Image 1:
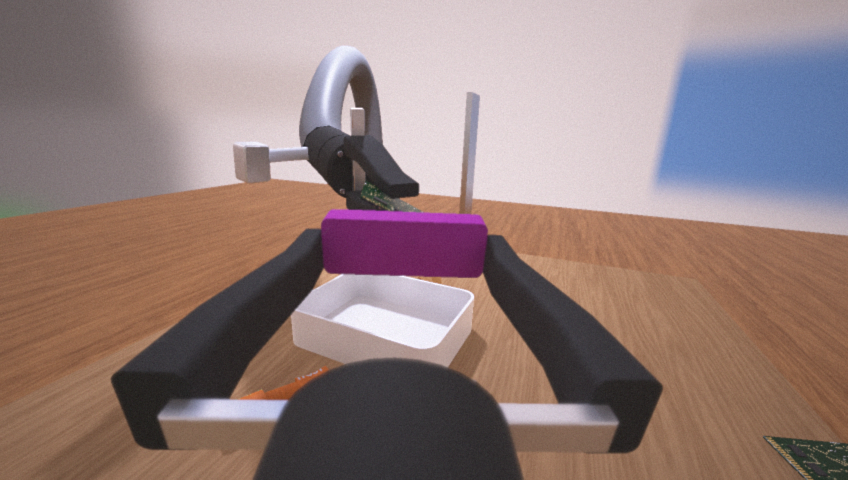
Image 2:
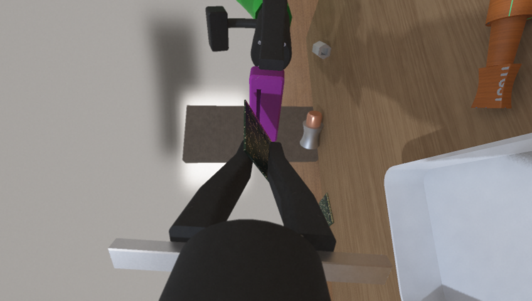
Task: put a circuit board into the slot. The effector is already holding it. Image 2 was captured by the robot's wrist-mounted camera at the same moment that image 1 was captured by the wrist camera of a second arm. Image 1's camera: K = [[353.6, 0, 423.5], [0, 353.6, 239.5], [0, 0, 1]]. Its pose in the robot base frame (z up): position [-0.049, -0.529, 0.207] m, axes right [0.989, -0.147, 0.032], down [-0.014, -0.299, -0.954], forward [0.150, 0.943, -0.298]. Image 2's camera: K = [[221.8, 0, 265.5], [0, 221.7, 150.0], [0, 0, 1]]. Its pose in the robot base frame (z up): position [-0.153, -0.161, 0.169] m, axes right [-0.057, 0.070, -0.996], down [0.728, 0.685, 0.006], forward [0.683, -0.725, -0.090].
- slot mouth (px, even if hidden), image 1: (412, 226)
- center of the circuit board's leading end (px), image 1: (408, 222)
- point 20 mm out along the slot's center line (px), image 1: (412, 214)
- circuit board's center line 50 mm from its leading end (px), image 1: (403, 204)
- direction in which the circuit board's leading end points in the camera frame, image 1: [0.11, 0.30, -0.95]
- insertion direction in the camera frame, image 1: [0.03, 0.40, -0.92]
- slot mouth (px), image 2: (258, 116)
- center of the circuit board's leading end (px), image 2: (260, 124)
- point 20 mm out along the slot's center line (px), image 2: (256, 130)
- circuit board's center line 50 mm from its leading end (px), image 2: (263, 163)
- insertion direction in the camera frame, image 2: [0.04, -0.76, 0.65]
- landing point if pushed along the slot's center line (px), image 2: (261, 115)
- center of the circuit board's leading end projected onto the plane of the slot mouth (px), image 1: (408, 231)
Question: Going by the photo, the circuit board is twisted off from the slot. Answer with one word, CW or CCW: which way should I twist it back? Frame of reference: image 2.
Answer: CW
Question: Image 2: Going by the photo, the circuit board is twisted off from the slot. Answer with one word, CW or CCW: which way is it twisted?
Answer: CCW
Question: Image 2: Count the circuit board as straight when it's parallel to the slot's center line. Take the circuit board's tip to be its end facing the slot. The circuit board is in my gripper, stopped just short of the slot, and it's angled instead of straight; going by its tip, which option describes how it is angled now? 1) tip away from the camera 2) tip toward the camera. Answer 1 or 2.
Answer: 1
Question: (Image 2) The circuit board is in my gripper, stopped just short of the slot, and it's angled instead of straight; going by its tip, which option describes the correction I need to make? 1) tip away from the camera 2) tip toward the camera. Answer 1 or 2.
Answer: 2
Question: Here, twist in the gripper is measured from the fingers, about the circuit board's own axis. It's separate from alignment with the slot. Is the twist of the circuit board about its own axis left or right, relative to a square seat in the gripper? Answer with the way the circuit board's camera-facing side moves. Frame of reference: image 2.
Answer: left
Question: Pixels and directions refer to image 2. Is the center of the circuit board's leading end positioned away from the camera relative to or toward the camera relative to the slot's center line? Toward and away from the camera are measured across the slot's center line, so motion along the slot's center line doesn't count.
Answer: toward
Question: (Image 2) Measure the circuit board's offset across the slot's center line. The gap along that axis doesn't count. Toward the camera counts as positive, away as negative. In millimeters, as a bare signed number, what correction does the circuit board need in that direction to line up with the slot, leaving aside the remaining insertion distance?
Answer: -2.5
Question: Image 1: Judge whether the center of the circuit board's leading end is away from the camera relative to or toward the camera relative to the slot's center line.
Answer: away
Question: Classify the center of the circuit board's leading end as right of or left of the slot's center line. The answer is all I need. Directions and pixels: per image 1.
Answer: left
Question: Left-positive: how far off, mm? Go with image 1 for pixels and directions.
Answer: 2.4 mm
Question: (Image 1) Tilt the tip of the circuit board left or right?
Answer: Left
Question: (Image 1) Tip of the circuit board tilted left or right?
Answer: Right
